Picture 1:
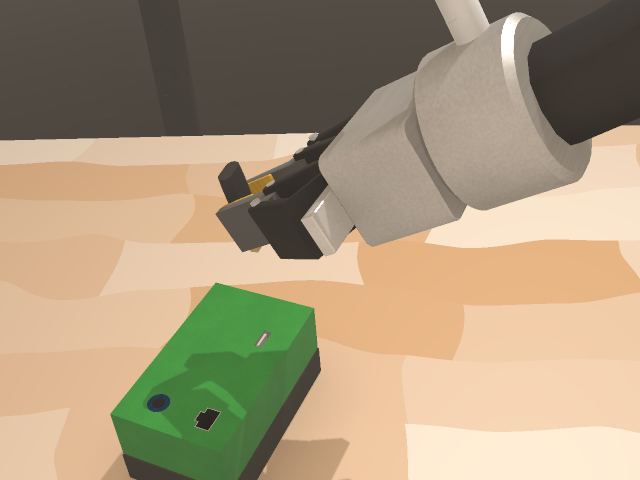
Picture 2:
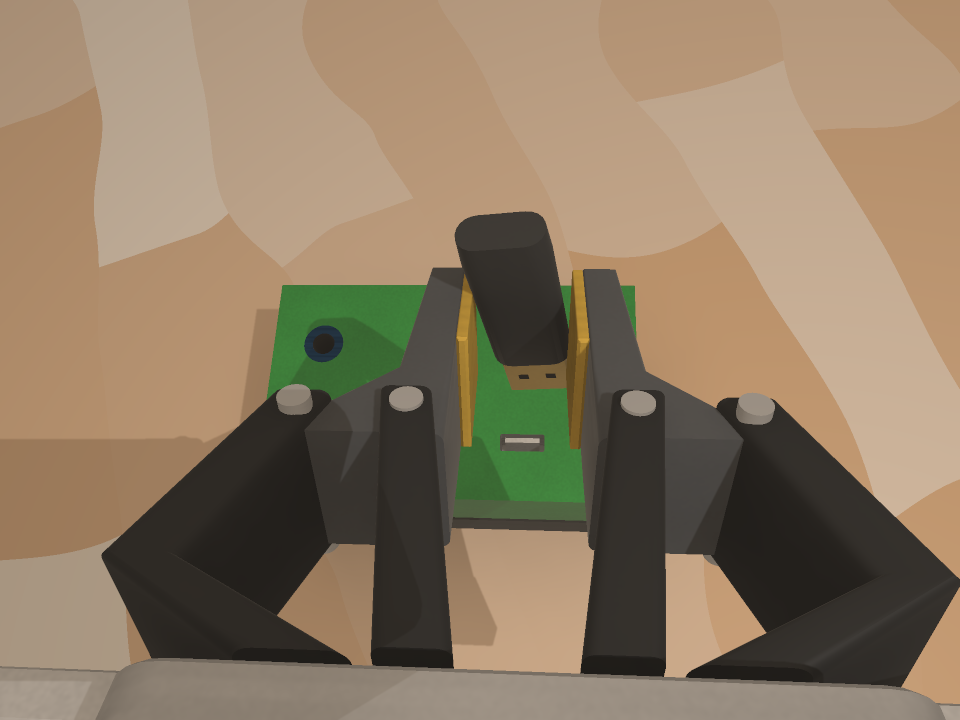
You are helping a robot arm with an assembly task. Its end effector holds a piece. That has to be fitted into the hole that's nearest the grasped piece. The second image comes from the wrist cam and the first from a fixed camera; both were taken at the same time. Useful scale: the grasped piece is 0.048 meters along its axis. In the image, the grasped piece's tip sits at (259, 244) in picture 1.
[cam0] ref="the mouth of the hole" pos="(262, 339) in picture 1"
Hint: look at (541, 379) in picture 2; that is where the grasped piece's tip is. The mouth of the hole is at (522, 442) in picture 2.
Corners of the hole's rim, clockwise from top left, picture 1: (264, 330), (271, 332), (261, 347), (253, 345)
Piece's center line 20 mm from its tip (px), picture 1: (247, 214)
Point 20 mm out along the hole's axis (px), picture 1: (258, 312)
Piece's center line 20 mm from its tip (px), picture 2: (526, 327)
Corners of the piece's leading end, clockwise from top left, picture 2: (512, 371), (571, 368), (571, 388), (511, 390)
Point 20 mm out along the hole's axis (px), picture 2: (520, 423)
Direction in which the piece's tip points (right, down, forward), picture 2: [0.20, 0.49, 0.85]
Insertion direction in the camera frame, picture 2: [0.08, 0.35, 0.94]
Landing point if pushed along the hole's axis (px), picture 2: (541, 453)
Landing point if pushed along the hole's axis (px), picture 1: (272, 333)
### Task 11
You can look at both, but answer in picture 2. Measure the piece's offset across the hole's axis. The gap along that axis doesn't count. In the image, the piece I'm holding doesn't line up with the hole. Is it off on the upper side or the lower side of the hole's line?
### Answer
lower
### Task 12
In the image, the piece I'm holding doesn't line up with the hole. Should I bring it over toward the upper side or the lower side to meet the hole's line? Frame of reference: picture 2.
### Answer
upper
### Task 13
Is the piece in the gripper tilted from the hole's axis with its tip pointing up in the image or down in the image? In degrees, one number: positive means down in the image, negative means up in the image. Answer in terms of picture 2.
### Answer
+9
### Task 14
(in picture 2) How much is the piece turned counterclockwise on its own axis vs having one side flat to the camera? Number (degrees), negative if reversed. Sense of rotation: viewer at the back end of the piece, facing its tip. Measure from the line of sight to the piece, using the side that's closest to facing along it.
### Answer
-15
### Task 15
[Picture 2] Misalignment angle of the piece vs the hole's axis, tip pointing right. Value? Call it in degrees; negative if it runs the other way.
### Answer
+7
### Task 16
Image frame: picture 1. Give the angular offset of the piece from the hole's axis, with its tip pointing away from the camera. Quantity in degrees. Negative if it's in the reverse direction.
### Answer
+1
